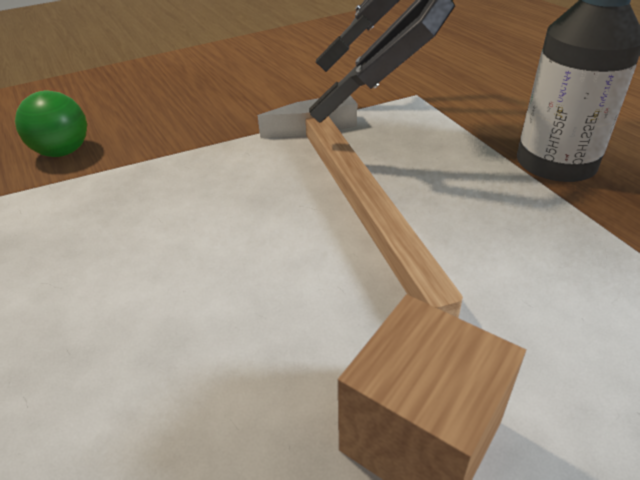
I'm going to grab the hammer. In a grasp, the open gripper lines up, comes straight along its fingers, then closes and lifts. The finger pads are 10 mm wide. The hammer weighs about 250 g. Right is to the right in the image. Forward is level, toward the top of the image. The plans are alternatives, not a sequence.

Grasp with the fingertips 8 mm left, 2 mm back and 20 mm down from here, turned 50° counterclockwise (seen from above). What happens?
It slips out of the fingers as they lift.

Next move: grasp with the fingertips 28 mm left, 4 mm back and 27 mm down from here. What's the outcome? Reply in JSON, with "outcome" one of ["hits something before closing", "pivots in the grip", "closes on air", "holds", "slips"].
{"outcome": "holds"}
